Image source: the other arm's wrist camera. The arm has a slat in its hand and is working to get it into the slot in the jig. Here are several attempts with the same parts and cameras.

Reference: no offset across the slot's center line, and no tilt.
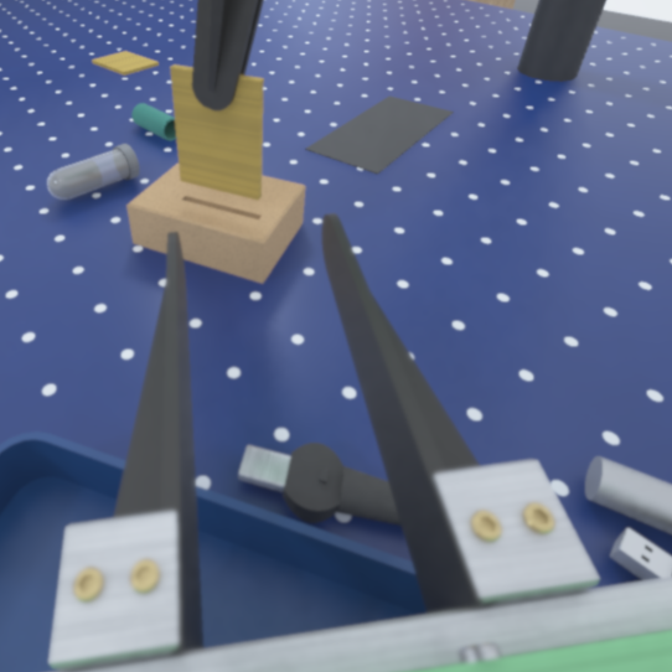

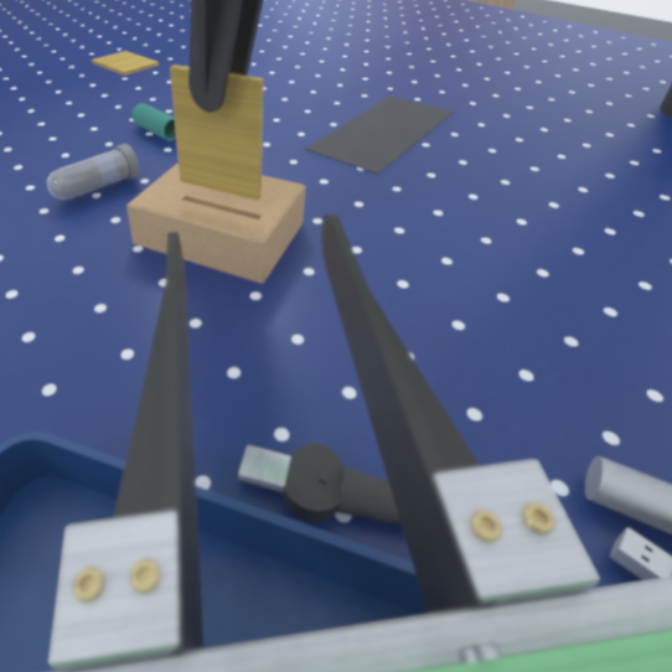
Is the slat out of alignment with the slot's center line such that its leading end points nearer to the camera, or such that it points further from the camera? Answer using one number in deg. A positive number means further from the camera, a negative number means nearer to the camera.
0
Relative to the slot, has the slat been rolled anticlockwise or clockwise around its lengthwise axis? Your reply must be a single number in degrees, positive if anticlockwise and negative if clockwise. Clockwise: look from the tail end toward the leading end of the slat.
0
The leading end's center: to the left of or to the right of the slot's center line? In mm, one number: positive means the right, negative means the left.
-0.2
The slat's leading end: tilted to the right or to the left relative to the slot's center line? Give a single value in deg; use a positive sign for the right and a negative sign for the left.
0
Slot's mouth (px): [220, 207]
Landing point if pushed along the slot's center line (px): [220, 207]

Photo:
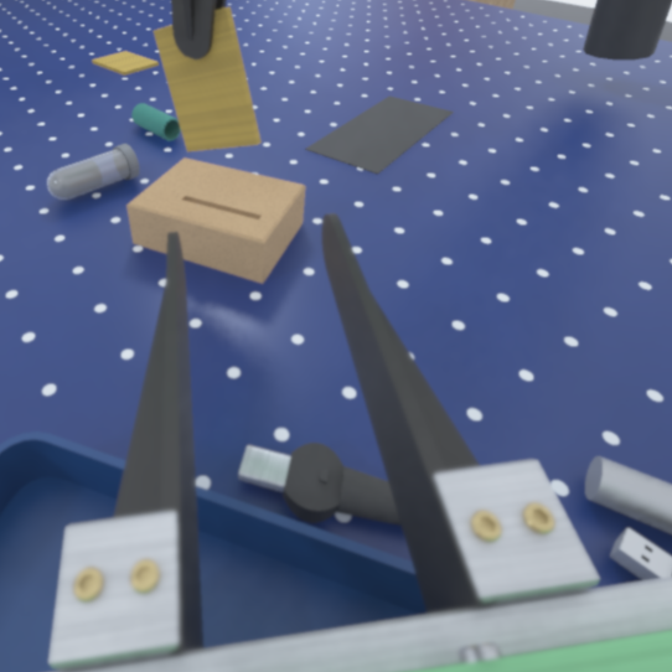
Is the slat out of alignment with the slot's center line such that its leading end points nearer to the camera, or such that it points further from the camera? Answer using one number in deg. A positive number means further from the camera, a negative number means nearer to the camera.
-16
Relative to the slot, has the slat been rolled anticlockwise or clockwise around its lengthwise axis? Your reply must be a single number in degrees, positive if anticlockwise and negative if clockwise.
-8
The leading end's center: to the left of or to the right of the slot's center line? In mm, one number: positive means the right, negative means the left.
1.9
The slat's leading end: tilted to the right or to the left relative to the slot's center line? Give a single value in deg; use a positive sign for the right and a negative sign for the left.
12
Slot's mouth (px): [220, 207]
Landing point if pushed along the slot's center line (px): [224, 202]

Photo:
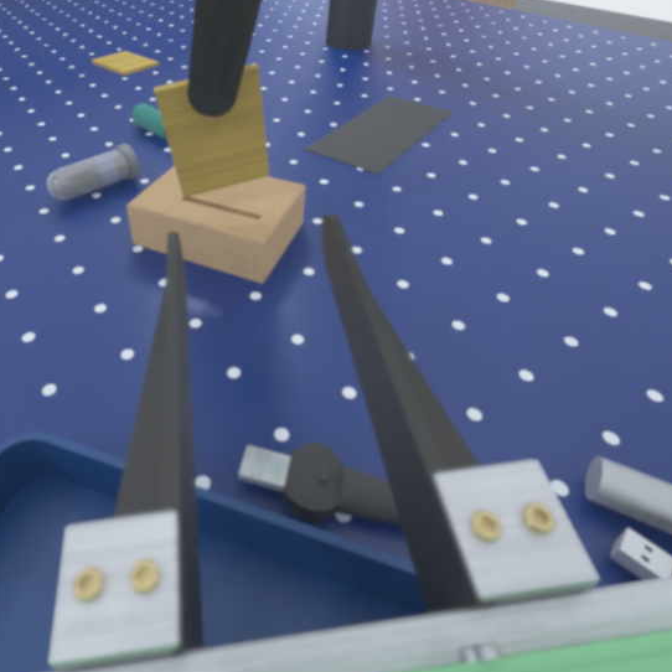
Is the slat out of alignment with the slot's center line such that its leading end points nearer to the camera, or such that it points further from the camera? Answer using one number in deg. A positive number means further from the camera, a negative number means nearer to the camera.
10
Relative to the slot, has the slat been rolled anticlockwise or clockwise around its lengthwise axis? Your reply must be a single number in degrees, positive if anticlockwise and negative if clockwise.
39
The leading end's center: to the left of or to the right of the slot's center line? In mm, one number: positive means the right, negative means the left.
3.0
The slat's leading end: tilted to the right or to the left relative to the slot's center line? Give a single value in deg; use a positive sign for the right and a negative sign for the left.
7
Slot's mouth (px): [220, 207]
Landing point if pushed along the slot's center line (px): [226, 209]

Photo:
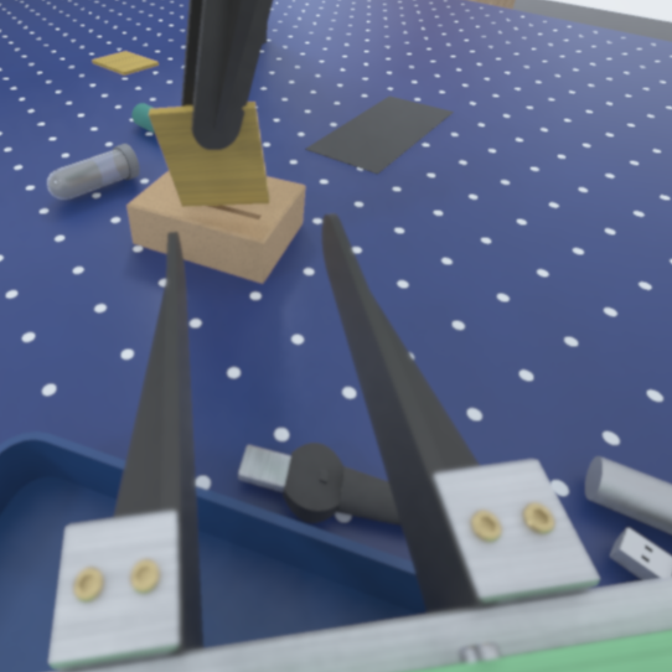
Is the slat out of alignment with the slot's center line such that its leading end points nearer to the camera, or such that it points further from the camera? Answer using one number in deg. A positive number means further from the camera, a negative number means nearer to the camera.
16
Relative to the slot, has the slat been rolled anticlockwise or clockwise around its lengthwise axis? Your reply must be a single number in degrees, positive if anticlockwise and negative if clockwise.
20
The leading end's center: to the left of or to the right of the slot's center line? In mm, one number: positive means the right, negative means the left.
2.5
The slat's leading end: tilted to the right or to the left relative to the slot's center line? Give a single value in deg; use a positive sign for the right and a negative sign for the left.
9
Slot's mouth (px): [220, 207]
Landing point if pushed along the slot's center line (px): [225, 214]

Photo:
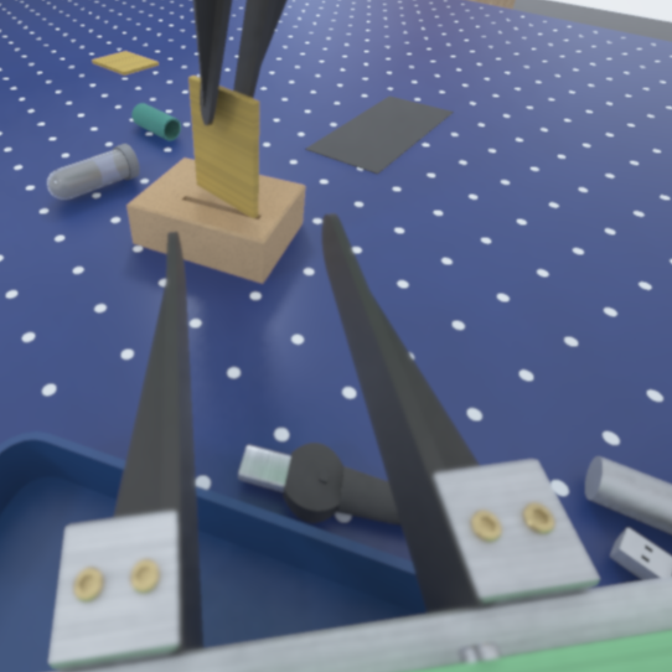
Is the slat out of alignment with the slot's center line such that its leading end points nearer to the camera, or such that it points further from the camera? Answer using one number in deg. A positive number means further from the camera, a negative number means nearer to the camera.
1
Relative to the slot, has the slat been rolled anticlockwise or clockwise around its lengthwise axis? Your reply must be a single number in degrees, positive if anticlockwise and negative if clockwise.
-22
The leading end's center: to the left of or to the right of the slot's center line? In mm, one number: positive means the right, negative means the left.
2.9
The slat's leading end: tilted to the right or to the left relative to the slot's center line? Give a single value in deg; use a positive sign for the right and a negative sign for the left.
0
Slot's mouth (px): [220, 207]
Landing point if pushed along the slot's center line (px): [226, 205]

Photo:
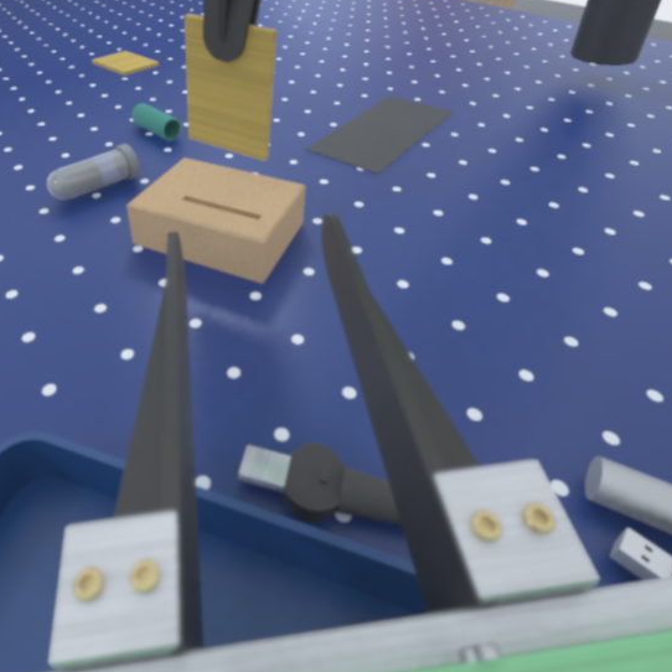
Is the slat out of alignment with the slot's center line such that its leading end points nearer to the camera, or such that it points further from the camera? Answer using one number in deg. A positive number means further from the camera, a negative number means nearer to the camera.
0
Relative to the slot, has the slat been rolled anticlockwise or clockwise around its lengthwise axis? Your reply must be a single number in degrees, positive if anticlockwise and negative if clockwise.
-5
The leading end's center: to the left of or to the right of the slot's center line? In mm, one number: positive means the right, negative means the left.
4.2
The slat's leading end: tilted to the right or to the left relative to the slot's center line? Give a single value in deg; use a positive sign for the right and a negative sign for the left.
-2
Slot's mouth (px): [220, 207]
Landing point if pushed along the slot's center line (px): [228, 199]

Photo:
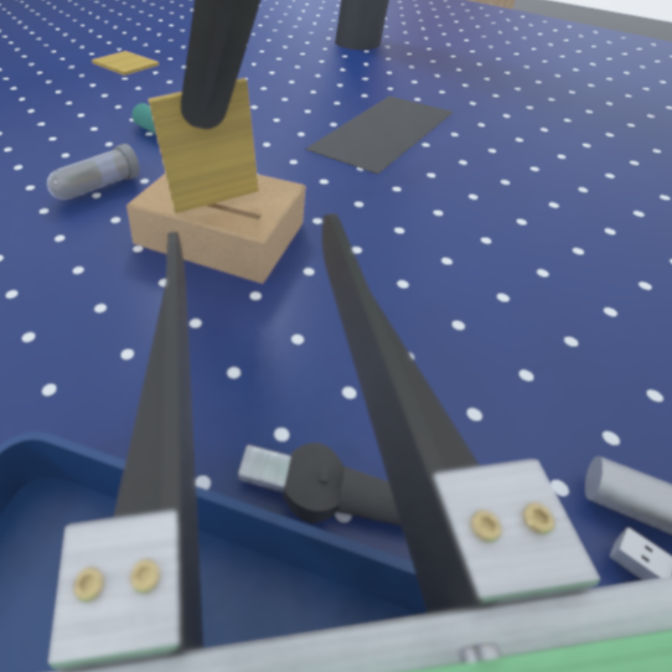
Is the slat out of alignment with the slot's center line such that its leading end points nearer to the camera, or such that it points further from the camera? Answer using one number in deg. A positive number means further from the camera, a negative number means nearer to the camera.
1
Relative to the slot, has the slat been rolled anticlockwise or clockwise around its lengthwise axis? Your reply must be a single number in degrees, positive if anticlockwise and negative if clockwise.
43
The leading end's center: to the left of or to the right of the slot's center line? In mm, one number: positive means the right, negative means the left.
-1.7
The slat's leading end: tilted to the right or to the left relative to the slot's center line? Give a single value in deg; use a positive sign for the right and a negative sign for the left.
6
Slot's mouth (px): [220, 207]
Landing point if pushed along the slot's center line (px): [217, 209]
